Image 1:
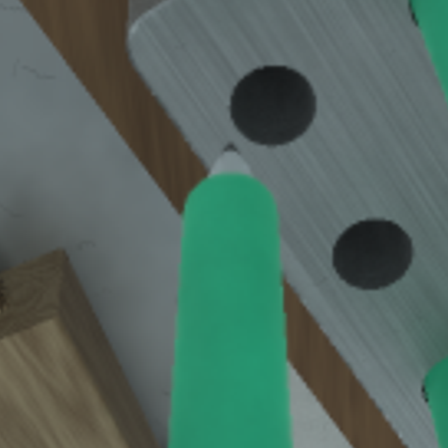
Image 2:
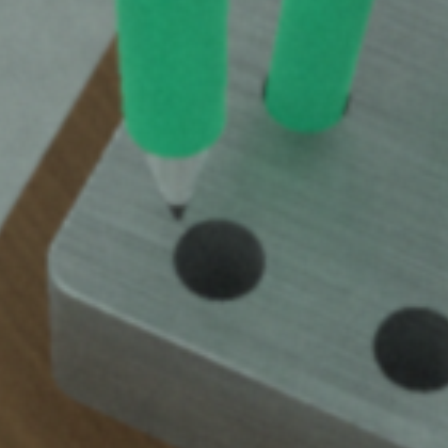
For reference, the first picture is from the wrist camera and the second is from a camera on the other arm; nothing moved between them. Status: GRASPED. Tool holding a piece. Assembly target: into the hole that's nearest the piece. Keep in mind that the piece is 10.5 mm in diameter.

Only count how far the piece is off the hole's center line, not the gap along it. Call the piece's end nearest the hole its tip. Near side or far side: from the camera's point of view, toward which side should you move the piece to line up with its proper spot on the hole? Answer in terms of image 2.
Far side
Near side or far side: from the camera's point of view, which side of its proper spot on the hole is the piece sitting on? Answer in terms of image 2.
Near side
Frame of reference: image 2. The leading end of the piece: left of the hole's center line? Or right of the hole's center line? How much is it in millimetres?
5.6 mm left
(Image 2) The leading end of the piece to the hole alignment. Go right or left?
right
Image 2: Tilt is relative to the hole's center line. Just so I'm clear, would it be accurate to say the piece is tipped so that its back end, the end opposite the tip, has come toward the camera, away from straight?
No
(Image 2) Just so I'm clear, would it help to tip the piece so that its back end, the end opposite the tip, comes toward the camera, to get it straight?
Yes
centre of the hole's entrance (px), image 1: (273, 106)
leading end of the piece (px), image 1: (230, 146)
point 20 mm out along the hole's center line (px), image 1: (282, 174)
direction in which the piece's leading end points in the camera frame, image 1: [0.00, -0.51, 0.86]
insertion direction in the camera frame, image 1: [-0.04, -0.57, 0.82]
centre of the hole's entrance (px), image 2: (219, 259)
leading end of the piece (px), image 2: (177, 216)
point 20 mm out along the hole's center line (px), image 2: (232, 179)
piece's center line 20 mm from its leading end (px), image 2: (175, 118)
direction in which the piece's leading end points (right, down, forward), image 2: [0.02, 0.44, 0.90]
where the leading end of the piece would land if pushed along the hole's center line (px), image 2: (171, 274)
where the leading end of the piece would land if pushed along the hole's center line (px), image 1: (226, 97)
